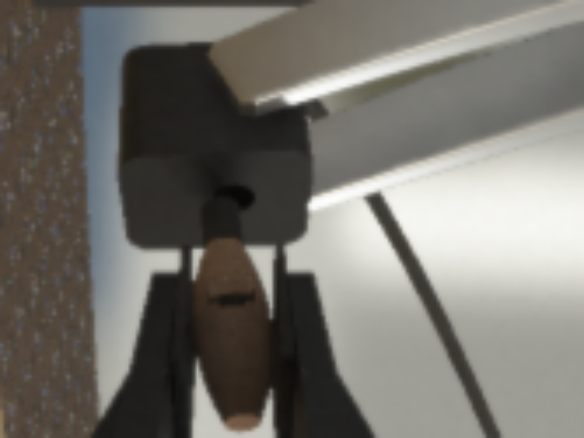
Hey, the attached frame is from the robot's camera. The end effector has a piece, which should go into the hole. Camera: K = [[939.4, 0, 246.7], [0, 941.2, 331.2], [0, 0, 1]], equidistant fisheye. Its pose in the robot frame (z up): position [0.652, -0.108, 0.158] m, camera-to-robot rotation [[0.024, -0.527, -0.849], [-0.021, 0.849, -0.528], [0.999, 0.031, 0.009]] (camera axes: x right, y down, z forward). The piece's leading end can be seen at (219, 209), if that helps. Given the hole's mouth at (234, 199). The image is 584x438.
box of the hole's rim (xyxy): [213, 185, 254, 212]
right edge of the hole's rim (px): (254, 197)
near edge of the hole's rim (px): (233, 185)
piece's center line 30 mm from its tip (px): (237, 375)
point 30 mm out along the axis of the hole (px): (245, 364)
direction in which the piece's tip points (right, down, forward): [-0.10, -0.83, 0.54]
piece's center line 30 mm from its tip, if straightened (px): (229, 378)
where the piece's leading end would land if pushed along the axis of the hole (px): (218, 197)
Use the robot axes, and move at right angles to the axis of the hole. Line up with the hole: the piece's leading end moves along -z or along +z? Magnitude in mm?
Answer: +z, 2.4 mm
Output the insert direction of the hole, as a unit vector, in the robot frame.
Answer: [0.00, -1.00, -0.08]
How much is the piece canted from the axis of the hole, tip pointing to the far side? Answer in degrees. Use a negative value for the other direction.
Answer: +1
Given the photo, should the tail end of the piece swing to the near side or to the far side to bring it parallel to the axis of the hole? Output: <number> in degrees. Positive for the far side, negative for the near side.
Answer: +1
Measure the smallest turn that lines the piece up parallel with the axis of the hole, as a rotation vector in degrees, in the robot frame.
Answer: [-2, 0, 1]
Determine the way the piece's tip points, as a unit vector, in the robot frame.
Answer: [-0.02, -0.99, -0.12]
